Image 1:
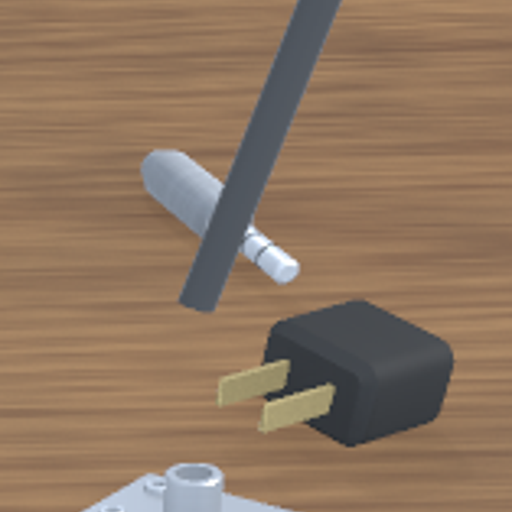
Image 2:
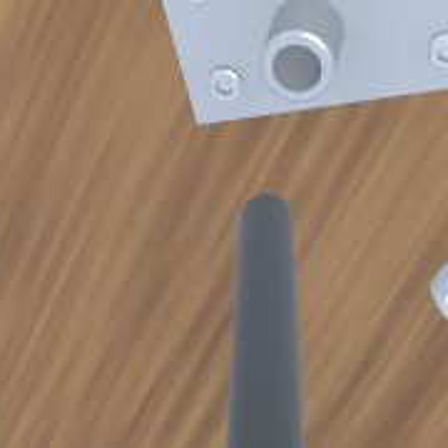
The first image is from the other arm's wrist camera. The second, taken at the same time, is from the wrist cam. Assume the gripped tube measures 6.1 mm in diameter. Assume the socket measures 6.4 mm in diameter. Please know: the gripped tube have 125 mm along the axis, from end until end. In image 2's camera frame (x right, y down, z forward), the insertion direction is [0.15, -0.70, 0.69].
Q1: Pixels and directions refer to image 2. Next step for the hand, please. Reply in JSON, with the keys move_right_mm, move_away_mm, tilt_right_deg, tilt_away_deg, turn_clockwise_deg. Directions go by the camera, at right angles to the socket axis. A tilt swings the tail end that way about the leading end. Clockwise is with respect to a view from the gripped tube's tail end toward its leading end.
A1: {"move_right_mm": -1.6, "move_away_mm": -2.0, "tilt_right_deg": -4, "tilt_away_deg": 19, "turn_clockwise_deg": 0}
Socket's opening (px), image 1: [193, 472]
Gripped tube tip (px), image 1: [195, 306]
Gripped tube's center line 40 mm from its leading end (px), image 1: [294, 63]
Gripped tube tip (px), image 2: [266, 220]
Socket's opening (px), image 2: [296, 68]
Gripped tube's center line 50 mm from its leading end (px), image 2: [265, 374]
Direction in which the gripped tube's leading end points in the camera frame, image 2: [0.00, -0.47, 0.88]
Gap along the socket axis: 31.2 mm
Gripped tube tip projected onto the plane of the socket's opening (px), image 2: [304, 86]
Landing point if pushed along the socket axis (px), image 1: [188, 478]
